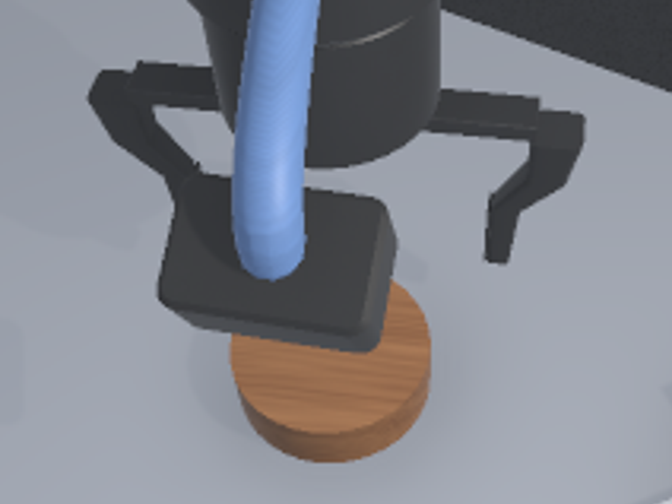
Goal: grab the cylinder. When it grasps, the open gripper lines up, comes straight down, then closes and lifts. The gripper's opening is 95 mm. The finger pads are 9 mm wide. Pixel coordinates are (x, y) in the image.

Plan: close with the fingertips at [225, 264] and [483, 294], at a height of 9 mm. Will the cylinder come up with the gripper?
No
